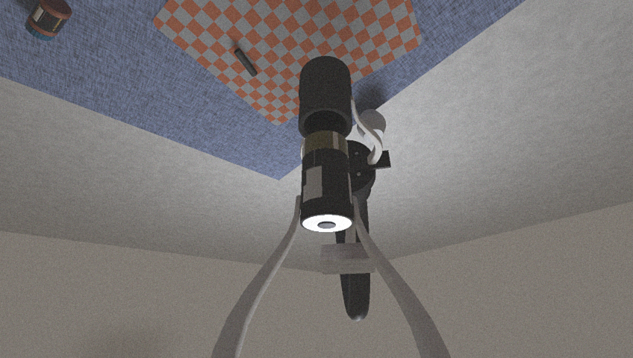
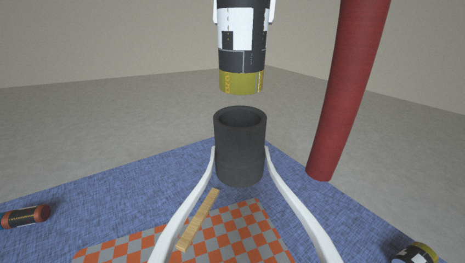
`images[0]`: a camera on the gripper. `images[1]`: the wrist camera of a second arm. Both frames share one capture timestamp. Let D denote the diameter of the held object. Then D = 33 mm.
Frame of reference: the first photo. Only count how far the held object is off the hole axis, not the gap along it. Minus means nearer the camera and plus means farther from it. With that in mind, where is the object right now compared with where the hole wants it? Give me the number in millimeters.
-5.2 mm

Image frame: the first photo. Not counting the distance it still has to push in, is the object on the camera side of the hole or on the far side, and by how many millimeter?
On the camera side, 5.2 mm.
